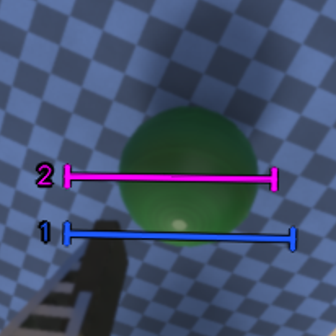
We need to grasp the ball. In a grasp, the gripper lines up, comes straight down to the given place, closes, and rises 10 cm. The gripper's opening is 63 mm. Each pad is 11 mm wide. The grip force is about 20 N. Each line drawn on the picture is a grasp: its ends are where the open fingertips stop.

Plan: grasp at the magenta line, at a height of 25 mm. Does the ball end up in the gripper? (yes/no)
yes
